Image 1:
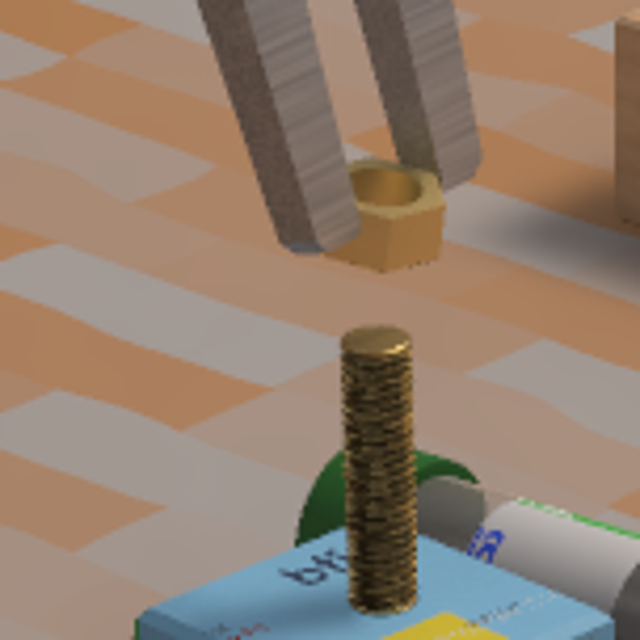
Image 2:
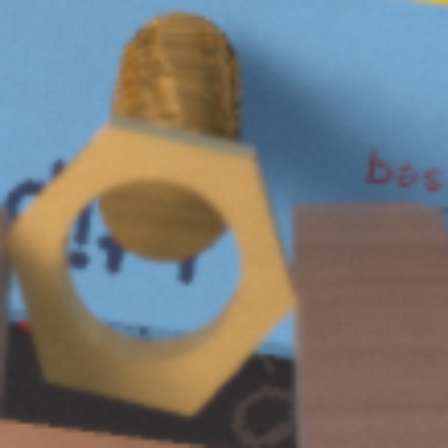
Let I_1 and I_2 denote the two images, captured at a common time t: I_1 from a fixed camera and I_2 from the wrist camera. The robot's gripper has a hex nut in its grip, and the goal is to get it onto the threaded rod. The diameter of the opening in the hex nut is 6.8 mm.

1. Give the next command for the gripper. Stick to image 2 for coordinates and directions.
Tilt the hex nut's rear end 9 deg away from the camera, pivoting on its leading end. Then guide it straight on.
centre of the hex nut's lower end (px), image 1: (375, 244)
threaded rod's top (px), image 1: (376, 338)
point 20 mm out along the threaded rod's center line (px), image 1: (369, 107)
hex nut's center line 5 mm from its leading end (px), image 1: (381, 188)
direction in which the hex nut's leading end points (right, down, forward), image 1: [-0.09, 0.89, 0.45]
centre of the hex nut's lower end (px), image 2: (155, 252)
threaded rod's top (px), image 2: (167, 196)
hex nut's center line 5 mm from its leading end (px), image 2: (149, 270)
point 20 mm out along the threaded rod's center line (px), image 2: (151, 349)
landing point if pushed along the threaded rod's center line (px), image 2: (162, 196)
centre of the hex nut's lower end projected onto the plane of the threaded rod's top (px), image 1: (377, 337)
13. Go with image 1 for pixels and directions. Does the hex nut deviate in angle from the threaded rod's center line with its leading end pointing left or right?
left
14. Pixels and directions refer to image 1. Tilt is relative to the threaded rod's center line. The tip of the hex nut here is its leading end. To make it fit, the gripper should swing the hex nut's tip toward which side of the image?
Right
